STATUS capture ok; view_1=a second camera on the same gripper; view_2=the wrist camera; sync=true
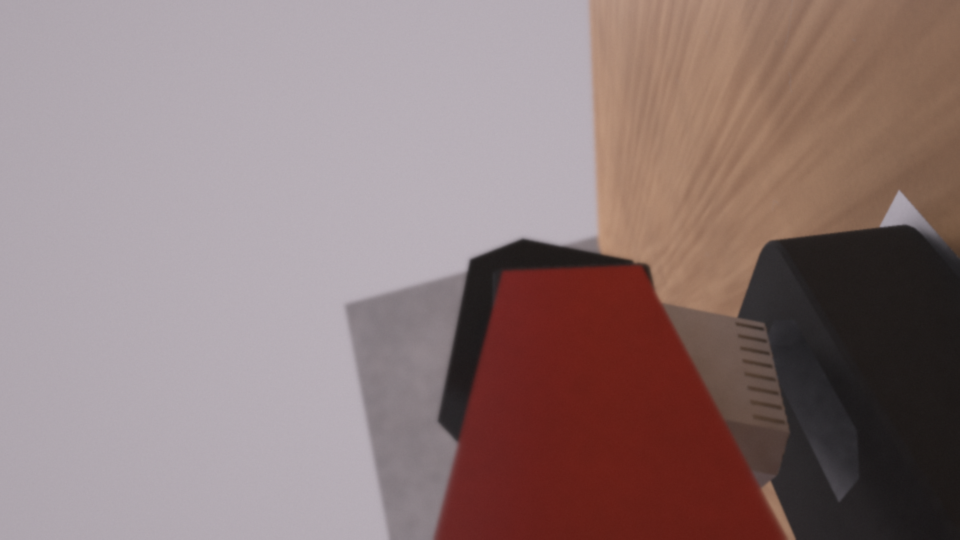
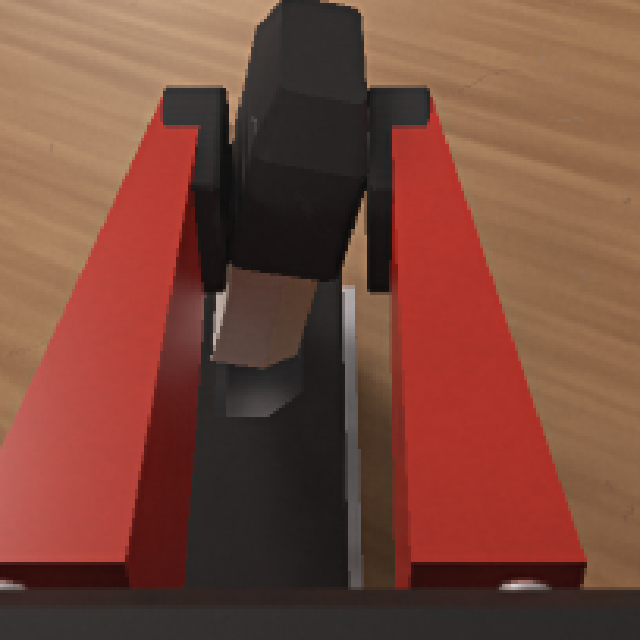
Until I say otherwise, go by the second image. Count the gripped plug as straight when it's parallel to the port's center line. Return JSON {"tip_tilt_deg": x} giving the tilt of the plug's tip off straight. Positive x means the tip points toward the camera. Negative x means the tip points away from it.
{"tip_tilt_deg": 11}
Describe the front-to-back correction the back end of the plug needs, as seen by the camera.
Leaning toward the camera
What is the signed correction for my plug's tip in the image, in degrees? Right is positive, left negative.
14°
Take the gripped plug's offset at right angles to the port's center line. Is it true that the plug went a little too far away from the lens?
Yes
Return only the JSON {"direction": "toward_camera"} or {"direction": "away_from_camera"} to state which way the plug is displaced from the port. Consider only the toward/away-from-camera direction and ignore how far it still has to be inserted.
{"direction": "away_from_camera"}
